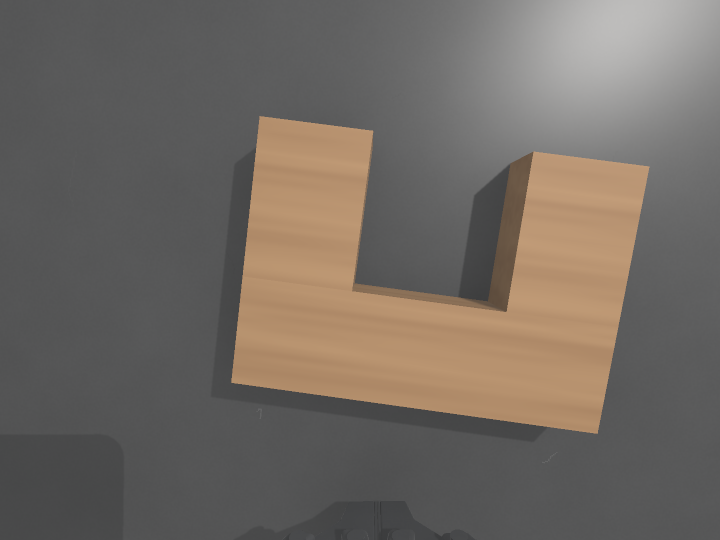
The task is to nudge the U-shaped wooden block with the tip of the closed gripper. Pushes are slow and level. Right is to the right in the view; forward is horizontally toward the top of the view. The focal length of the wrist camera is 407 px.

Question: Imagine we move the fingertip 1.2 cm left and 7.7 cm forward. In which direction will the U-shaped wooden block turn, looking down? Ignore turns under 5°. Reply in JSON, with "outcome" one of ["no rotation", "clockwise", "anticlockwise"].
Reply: {"outcome": "clockwise"}
